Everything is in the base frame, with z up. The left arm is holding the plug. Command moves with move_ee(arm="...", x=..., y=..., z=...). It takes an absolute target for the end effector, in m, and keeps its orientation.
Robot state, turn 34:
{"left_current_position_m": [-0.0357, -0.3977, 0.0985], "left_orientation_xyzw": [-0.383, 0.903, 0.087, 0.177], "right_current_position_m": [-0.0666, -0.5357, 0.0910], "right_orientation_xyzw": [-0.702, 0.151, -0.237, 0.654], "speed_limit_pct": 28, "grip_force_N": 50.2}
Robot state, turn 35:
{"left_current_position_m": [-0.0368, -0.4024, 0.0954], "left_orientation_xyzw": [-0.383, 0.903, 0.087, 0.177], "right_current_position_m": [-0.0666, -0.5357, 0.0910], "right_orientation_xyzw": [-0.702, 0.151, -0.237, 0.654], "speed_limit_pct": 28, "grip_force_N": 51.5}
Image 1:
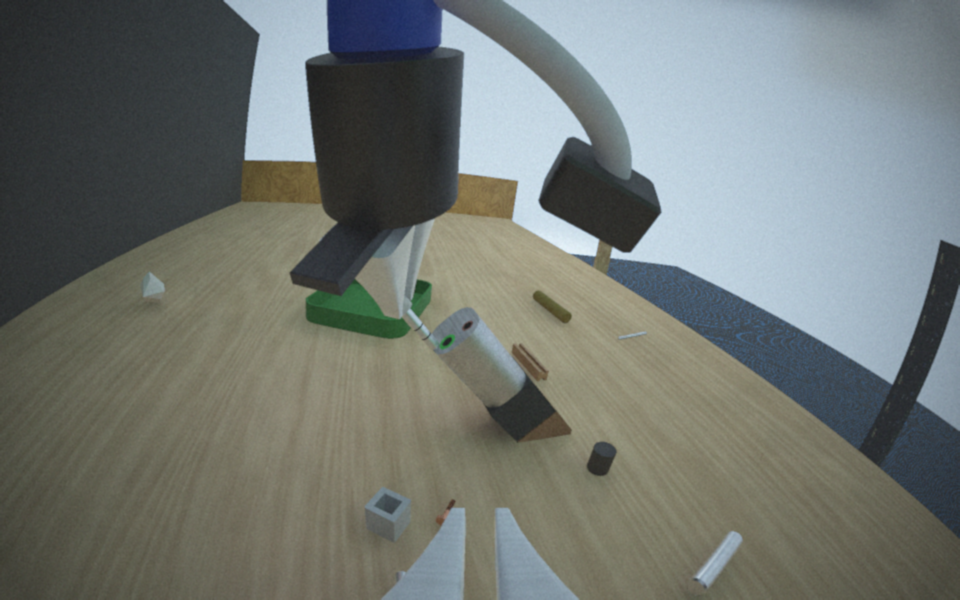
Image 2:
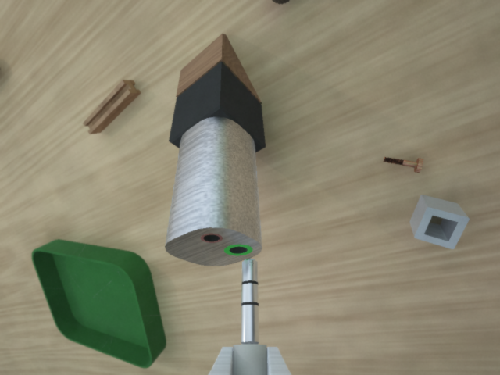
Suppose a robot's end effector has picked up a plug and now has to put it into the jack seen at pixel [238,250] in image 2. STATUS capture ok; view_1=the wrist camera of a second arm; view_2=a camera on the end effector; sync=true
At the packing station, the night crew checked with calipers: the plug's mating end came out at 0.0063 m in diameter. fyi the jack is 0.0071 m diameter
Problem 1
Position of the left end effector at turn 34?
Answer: [-0.0357, -0.3977, 0.0985]
